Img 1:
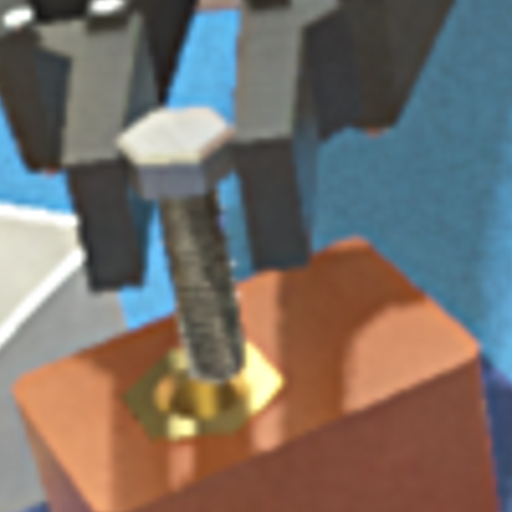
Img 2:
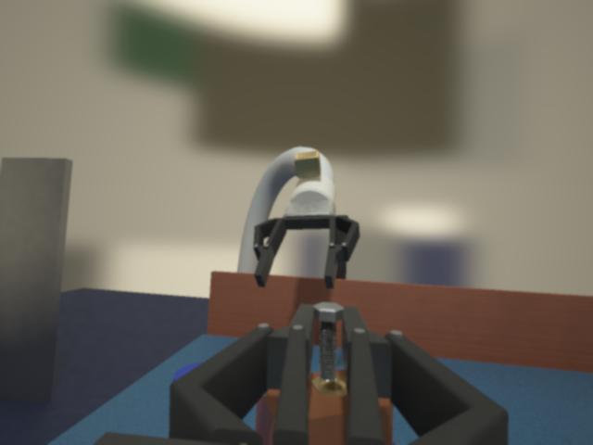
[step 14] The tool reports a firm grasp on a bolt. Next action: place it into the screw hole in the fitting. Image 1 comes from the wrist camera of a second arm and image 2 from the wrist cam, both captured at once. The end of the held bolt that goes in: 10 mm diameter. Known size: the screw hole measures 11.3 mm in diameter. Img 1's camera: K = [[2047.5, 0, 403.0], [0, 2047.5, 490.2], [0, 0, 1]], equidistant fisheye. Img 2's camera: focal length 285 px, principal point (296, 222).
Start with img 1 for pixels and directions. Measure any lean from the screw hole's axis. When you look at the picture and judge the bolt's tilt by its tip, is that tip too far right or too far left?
The tip is too far left.
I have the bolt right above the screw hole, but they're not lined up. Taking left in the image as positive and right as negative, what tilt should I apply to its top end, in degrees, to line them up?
2°
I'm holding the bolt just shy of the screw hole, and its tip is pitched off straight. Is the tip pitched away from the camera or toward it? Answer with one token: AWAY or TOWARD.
TOWARD
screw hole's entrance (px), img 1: (201, 389)
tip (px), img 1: (218, 367)
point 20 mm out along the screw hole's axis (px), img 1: (176, 285)
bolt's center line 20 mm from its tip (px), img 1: (198, 257)
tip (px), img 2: (327, 377)
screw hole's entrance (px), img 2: (333, 384)
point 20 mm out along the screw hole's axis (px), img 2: (334, 348)
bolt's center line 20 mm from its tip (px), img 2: (327, 342)
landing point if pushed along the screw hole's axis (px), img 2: (327, 383)
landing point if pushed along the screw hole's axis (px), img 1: (222, 385)
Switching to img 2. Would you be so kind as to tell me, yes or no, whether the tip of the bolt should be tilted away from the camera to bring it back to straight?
No
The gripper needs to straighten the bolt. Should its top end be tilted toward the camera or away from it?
away
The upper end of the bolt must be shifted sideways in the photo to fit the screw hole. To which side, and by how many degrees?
Right, 2°
